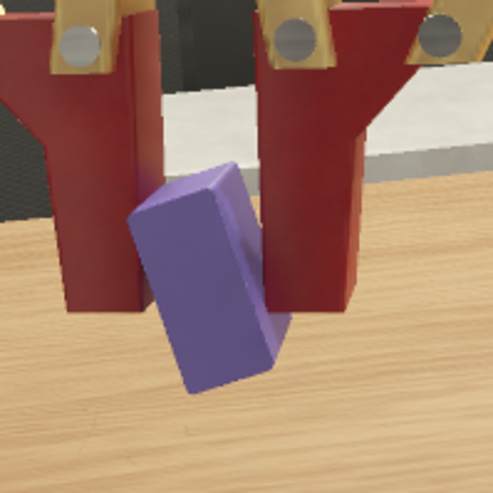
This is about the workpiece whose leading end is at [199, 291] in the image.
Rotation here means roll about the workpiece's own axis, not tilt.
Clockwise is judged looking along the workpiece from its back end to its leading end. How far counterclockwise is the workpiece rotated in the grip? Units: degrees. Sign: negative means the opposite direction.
-17.4
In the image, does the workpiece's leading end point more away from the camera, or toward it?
Toward
